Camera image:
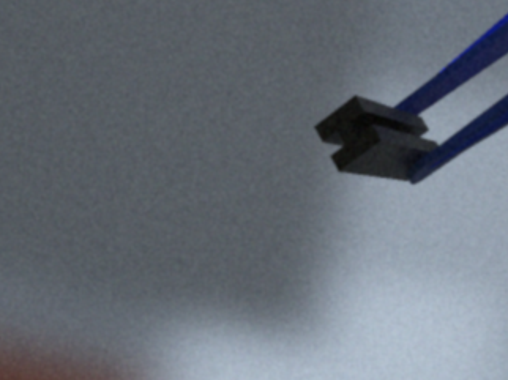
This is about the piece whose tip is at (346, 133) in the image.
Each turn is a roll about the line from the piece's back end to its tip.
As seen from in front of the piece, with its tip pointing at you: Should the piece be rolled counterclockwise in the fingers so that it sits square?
Yes
